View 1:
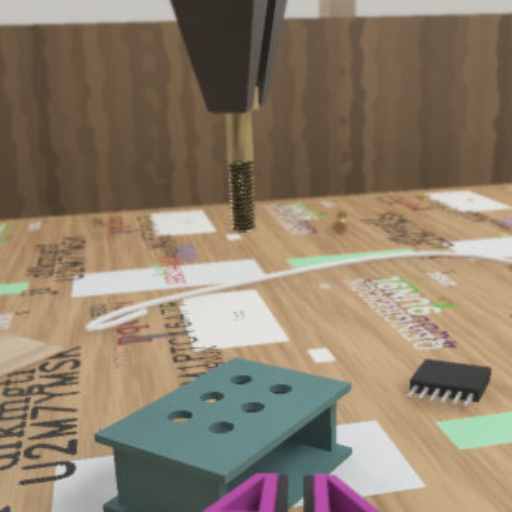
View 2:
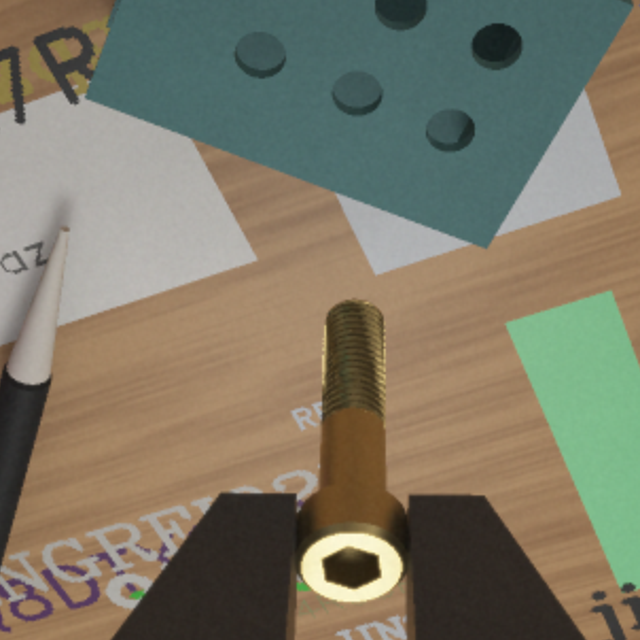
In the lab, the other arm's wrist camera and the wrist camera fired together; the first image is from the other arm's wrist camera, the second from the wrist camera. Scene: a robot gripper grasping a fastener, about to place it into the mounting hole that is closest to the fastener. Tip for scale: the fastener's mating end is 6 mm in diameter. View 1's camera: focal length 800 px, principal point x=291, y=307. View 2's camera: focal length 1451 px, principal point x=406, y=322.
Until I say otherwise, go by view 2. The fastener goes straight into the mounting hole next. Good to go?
Yes. It's lined up and straight, so guide it straight in.
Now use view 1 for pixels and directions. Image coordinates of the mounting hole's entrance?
x=252, y=407
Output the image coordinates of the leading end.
x=244, y=230
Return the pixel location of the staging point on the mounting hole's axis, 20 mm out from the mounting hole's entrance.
x=248, y=331
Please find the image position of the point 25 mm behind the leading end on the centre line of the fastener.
x=238, y=119
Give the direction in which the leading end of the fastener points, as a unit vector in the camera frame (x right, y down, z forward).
[0.03, 0.95, 0.31]
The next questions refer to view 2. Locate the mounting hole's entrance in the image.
x=357, y=93
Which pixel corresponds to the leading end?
x=354, y=321
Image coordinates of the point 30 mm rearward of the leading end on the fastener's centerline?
x=351, y=547
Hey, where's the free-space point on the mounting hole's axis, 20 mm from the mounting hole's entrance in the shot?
x=356, y=182
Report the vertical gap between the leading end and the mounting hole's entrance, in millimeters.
45 mm
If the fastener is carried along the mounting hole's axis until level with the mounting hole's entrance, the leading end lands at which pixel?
x=357, y=94
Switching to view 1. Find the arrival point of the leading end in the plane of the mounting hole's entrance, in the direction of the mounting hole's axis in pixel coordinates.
x=252, y=407
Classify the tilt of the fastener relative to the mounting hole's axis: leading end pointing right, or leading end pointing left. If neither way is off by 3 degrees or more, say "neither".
neither
